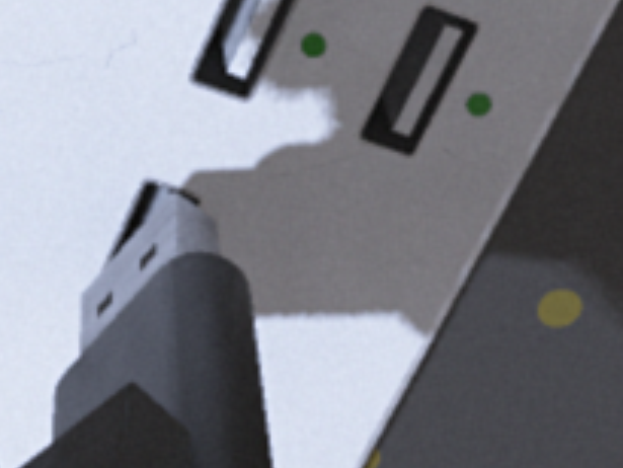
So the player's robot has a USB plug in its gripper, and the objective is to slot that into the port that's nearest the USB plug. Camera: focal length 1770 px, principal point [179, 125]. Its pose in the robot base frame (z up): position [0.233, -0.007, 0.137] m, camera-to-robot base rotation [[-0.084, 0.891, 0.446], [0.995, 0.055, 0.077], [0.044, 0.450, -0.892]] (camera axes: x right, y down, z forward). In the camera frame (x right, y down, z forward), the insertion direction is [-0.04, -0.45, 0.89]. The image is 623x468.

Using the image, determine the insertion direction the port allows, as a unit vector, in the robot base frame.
[0.00, 0.00, -1.00]
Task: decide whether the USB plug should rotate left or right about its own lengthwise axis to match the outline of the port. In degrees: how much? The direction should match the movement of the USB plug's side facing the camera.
17 deg left
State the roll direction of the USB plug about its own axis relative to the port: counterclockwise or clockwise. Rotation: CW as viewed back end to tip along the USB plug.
clockwise
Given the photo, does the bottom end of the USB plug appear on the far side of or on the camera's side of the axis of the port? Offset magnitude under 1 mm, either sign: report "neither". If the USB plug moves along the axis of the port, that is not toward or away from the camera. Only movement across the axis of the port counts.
camera's side
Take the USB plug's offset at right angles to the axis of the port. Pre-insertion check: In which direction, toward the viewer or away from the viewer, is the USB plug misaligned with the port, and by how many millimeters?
Toward the viewer, 1 mm
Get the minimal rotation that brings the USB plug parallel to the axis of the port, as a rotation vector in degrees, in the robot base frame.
[-1, 0, 0]
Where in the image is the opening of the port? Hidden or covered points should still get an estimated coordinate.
[145, 252]
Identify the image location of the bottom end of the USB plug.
[148, 257]
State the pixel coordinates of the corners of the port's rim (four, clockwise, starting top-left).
[145, 179], [202, 198], [145, 321], [90, 303]
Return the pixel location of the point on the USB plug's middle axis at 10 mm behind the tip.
[150, 327]
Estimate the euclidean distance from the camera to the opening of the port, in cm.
14.3 cm
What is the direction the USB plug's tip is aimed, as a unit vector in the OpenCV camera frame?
[-0.03, -0.45, 0.89]
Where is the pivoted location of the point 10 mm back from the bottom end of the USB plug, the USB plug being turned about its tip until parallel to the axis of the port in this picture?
[152, 327]
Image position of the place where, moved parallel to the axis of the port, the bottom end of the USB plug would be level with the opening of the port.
[147, 236]
